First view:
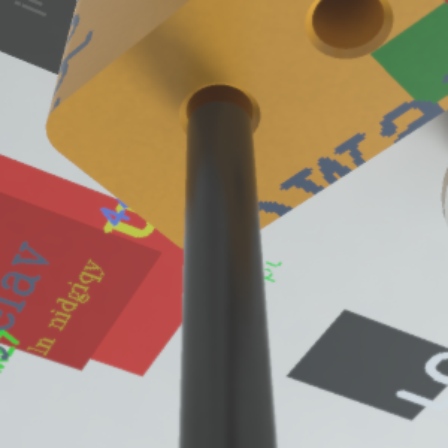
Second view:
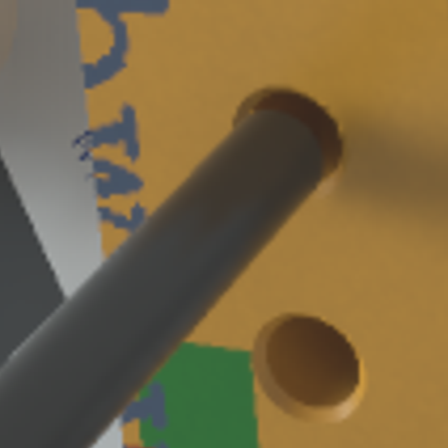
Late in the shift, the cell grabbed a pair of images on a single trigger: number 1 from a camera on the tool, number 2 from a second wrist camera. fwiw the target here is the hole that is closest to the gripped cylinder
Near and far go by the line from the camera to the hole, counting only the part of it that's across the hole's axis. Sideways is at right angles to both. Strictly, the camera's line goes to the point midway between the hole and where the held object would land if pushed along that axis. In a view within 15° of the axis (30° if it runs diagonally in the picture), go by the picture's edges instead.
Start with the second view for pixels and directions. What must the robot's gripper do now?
It's lined up and straight, so slide it straight in.
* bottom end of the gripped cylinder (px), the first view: [219, 127]
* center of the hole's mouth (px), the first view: [219, 116]
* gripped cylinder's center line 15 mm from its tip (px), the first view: [222, 245]
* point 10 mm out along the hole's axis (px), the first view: [221, 187]
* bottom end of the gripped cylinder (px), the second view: [277, 156]
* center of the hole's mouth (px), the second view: [289, 144]
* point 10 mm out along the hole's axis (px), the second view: [215, 224]
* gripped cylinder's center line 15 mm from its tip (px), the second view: [160, 283]
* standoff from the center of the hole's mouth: 1.7 mm
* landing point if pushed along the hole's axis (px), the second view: [289, 143]
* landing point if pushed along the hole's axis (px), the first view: [219, 116]
